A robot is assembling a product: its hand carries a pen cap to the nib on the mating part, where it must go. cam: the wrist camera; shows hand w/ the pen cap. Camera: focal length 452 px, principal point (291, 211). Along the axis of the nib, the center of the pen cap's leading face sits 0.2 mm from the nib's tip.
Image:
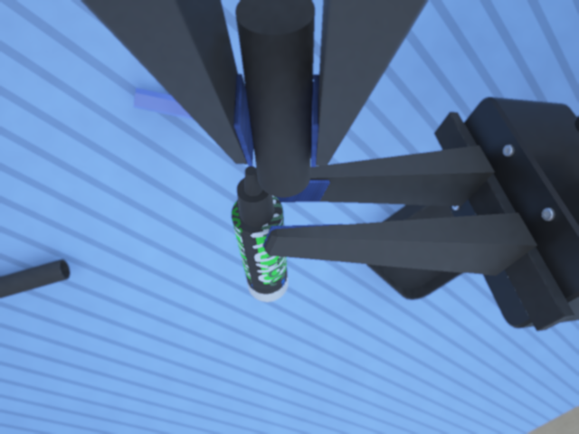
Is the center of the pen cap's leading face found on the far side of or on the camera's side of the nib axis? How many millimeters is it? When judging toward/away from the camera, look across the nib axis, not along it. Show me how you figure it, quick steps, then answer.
Leading end at (284, 176), nib at (250, 170)
Gap along the axis ≈ 0.2 mm
Pushed straight on, it lands at (284, 176)
Its miss has a component of 9.1 px towards the camera
Scale that way ≈ 2.5 px/mm
Offset = 9.1 / 2.5 = 3.6 mm
So: 3.6 mm to the camera's side

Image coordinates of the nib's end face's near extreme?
(251, 175)

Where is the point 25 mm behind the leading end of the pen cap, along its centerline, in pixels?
(281, 120)

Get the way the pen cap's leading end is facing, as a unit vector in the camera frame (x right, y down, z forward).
[0.02, 0.54, 0.84]

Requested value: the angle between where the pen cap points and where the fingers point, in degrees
19

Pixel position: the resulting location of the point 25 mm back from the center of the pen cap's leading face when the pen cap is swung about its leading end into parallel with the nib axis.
(281, 120)
